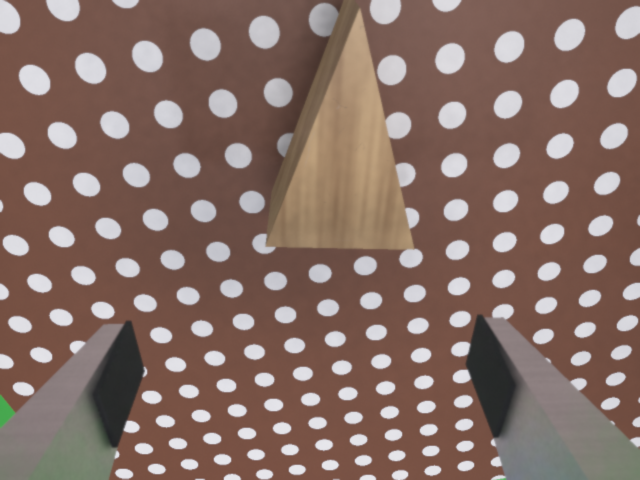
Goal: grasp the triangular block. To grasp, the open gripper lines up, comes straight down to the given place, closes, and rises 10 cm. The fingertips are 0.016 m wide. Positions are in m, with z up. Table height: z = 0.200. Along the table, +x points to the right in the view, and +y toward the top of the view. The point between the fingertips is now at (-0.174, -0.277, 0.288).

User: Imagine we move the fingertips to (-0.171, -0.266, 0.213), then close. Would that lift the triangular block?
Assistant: Yes.

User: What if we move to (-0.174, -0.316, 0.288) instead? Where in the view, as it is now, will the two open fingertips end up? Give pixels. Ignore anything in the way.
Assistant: (167, 447) and (447, 440)

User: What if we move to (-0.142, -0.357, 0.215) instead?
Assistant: (292, 356) and (464, 353)

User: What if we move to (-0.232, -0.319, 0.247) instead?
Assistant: (26, 353) and (253, 349)

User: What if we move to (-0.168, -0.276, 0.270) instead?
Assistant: (180, 291) and (474, 286)

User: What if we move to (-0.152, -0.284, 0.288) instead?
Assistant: (237, 363) and (555, 357)

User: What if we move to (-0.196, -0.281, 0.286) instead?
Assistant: (50, 353) and (376, 346)

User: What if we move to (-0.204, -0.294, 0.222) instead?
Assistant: (118, 252) and (332, 249)

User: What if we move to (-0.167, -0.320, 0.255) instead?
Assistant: (214, 367) and (443, 363)
